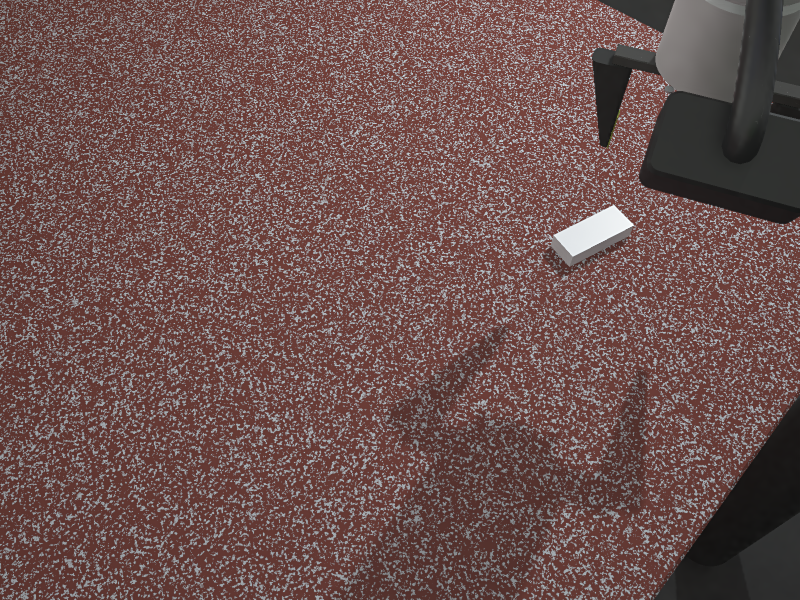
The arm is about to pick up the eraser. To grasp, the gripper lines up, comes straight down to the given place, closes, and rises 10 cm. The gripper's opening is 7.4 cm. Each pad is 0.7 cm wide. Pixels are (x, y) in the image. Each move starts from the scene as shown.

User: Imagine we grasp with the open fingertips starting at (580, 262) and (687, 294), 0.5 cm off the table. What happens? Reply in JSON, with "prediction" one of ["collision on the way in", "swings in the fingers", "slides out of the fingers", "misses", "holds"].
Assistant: {"prediction": "collision on the way in"}

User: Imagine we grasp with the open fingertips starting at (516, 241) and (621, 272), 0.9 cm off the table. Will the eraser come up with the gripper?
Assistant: No

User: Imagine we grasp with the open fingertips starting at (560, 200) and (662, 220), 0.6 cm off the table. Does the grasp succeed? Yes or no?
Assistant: No

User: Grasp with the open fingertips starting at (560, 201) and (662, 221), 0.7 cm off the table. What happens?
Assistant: It slips out as the fingers close.

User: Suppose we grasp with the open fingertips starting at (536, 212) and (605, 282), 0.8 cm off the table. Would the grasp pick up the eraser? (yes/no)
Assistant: yes

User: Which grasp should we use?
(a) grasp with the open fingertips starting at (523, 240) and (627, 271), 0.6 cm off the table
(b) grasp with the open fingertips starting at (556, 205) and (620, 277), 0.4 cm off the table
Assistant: (b)

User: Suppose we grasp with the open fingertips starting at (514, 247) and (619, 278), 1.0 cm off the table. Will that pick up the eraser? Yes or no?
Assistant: No

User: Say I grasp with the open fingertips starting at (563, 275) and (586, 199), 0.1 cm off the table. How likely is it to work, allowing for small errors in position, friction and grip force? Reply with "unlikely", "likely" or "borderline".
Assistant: borderline

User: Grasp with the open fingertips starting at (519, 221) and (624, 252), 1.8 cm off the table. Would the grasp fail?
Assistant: Yes
